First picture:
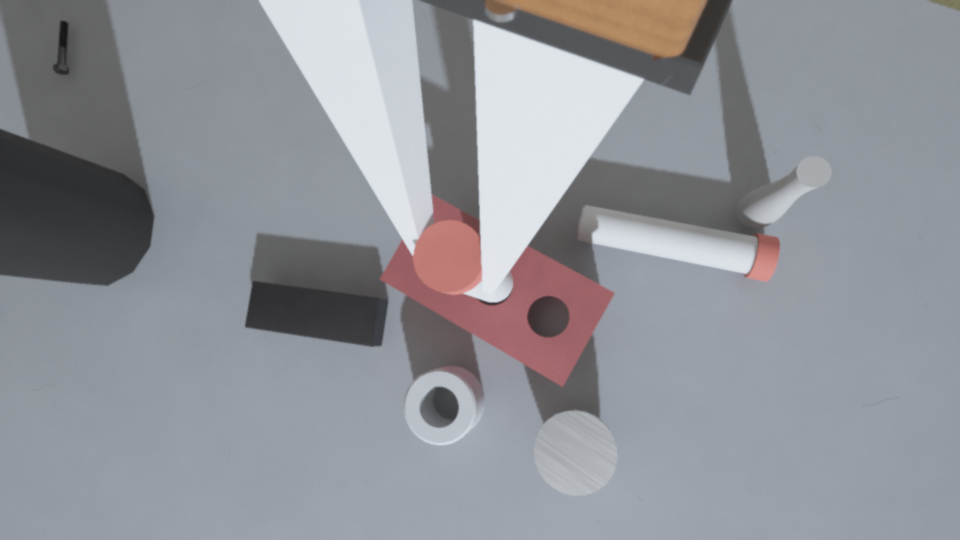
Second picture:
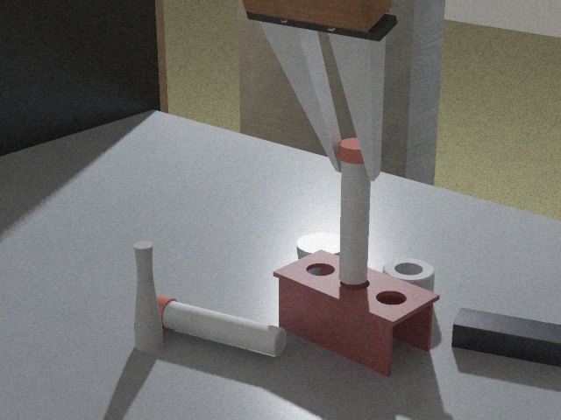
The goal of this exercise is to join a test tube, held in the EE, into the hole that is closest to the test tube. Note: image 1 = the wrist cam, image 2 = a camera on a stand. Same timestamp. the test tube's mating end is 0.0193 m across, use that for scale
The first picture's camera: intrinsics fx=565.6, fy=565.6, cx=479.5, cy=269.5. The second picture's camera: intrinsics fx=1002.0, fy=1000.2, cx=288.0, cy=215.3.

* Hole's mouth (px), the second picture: [354, 283]
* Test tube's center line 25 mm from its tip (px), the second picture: [354, 246]
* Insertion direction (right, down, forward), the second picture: [0.00, 0.92, 0.39]
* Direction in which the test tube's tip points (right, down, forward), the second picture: [0.00, 0.92, 0.39]
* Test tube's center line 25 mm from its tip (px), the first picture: [485, 277]
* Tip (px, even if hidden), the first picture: [493, 282]
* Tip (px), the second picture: [353, 279]
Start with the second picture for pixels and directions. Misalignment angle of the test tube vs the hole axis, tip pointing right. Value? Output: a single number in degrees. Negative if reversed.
0
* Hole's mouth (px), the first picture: [492, 284]
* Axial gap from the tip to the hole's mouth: 3 mm
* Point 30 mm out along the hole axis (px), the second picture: [356, 243]
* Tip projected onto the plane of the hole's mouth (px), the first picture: [494, 283]
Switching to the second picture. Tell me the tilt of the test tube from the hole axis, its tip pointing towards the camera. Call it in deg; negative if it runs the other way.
0
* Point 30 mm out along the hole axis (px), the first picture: [482, 279]
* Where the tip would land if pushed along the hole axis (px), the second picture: [352, 283]
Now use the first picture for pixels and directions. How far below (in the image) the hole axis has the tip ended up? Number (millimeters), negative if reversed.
-1
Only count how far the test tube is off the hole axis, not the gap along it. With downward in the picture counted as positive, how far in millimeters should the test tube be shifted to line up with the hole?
+1 mm
